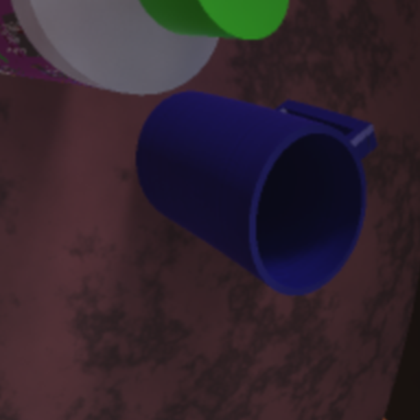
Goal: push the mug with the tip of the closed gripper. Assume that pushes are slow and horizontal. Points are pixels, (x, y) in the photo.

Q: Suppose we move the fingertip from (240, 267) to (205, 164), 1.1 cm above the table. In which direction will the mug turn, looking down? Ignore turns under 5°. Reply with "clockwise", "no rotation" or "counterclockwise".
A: clockwise
